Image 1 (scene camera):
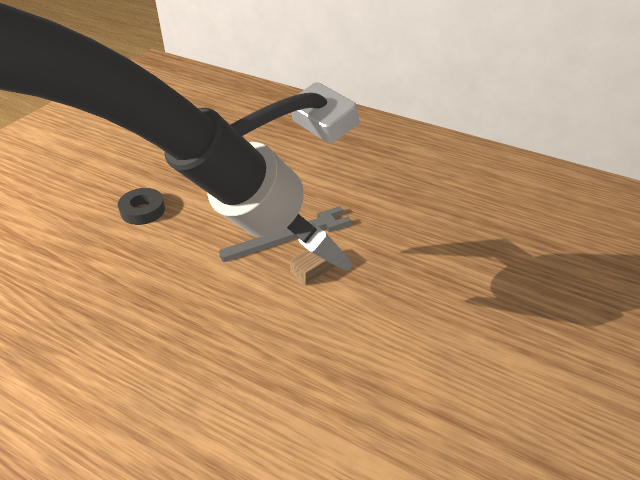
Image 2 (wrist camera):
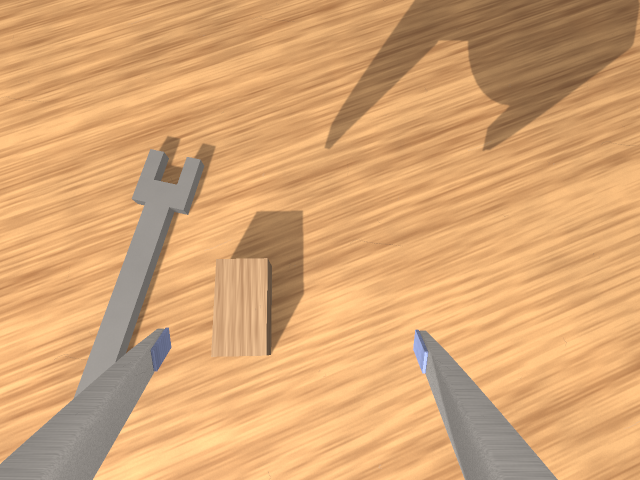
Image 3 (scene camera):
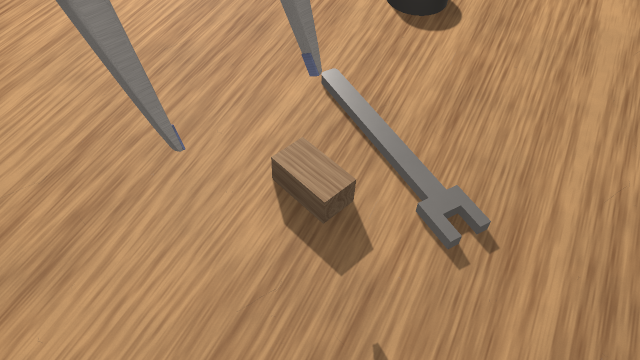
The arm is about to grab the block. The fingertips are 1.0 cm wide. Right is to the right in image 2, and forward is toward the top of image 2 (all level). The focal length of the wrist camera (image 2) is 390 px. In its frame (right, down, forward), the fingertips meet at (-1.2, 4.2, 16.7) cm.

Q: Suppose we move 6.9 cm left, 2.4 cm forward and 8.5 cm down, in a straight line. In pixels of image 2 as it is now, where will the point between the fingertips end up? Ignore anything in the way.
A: (195, 302)

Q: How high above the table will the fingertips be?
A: 0.5 cm

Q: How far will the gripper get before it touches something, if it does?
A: About 10.2 cm
